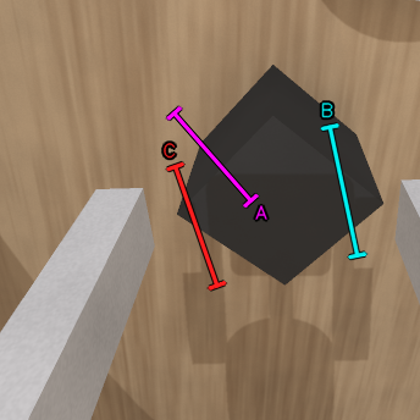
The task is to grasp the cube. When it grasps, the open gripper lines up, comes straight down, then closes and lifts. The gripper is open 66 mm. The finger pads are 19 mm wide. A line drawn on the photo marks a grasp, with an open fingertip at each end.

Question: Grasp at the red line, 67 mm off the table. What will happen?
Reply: The fingers miss it, and close on air.
